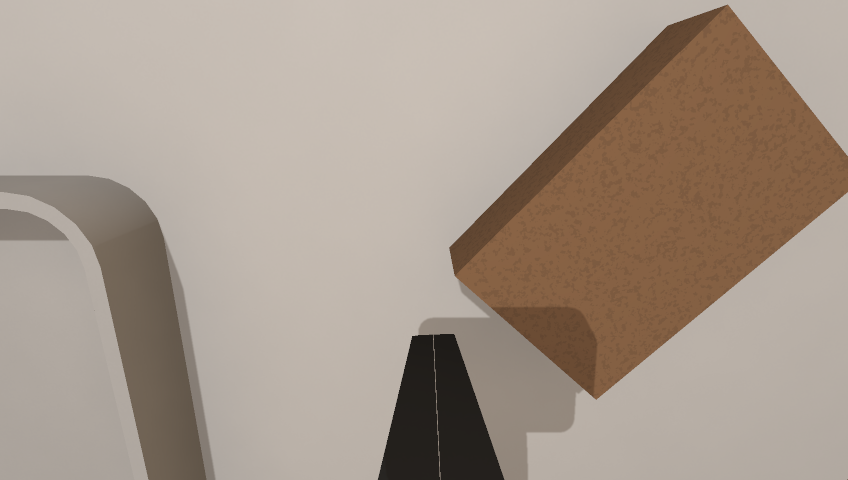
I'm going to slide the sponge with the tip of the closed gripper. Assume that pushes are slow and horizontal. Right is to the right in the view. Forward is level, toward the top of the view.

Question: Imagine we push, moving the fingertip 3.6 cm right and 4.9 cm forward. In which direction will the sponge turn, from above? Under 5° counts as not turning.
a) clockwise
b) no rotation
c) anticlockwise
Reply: a

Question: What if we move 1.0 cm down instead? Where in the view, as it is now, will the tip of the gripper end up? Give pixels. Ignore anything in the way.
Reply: (432, 326)

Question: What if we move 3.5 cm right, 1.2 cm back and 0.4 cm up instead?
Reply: (536, 376)

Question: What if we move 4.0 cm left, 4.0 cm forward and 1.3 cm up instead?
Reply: (295, 240)

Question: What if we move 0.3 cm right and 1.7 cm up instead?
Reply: (443, 367)
